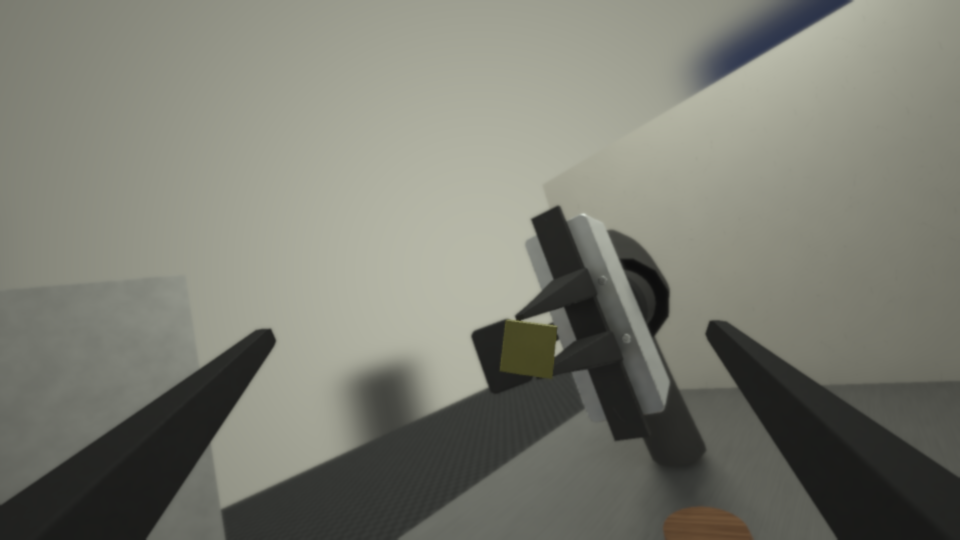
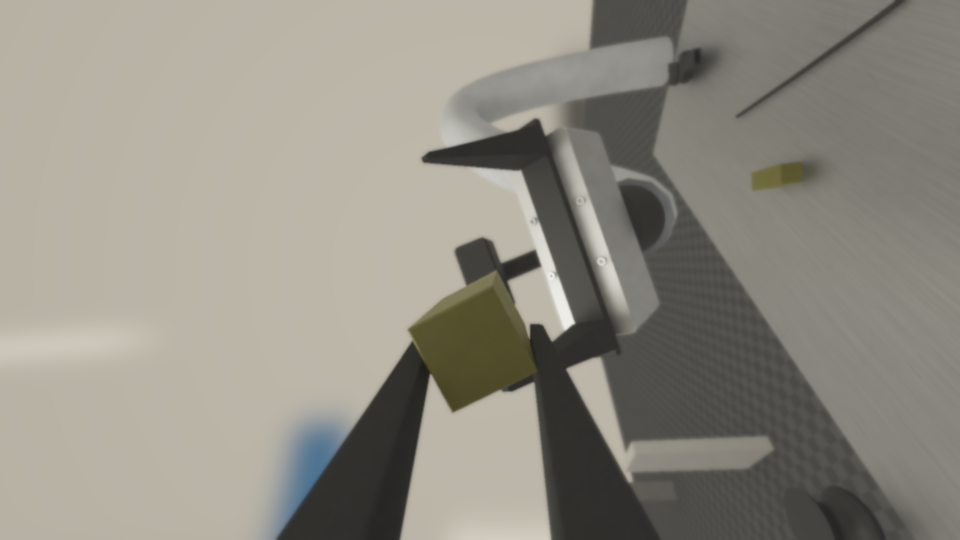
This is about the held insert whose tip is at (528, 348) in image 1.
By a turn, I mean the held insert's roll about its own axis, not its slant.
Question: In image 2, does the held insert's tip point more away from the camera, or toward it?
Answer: Away

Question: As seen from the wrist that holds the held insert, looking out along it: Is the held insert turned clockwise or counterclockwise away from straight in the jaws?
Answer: Counterclockwise

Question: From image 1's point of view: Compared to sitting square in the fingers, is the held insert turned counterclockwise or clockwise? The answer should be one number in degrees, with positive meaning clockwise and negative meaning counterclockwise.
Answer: +26

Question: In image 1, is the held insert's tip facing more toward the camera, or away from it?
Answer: Toward

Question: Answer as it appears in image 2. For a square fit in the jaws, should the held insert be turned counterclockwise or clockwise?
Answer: Clockwise
